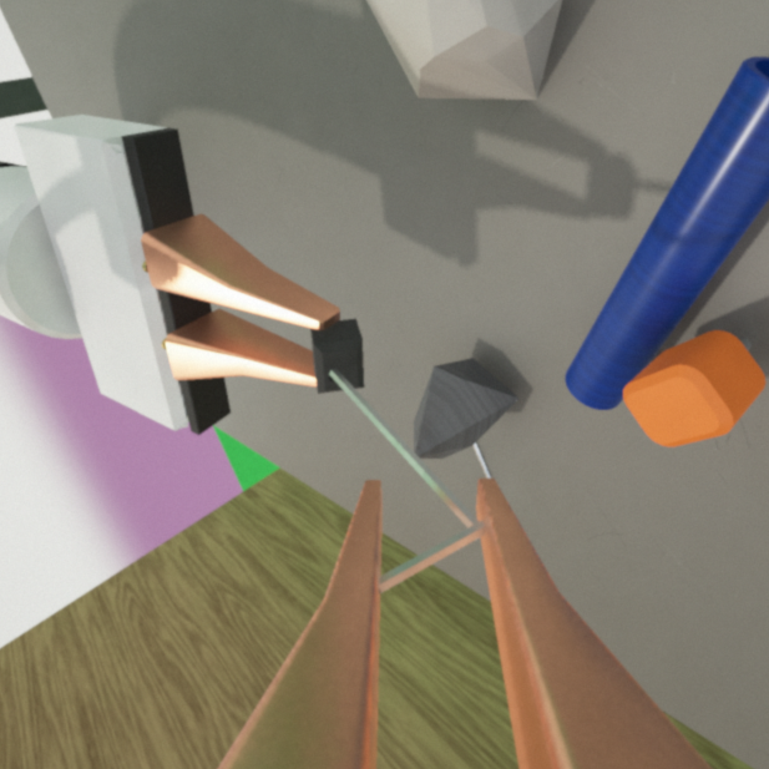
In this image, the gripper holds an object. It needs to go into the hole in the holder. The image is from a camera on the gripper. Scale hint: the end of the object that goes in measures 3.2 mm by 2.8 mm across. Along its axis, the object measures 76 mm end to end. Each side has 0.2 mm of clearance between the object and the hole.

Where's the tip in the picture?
[333, 372]
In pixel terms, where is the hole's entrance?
[334, 377]
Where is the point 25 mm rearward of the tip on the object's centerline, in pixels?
[371, 413]
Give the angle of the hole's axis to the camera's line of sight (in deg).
35°
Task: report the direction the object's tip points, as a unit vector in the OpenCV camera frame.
[-0.54, -0.41, 0.73]
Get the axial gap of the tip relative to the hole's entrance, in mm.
1.4 mm
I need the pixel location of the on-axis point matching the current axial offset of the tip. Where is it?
[334, 379]
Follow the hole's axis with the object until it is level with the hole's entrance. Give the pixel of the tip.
[333, 370]
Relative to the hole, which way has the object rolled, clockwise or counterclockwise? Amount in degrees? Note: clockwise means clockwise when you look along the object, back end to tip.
Hard to tell from this view: probably between 4° clockwise and 32° counterclockwise. A closer look or another angle would help.
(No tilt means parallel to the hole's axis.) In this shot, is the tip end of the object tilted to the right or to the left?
It's tilted to the left.
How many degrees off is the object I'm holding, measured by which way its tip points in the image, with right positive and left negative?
-19°
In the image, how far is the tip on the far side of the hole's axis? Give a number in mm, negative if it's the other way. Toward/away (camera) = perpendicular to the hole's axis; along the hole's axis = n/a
-2.9
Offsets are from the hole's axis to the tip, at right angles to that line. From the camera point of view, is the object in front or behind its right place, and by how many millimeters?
In front, 2.9 mm
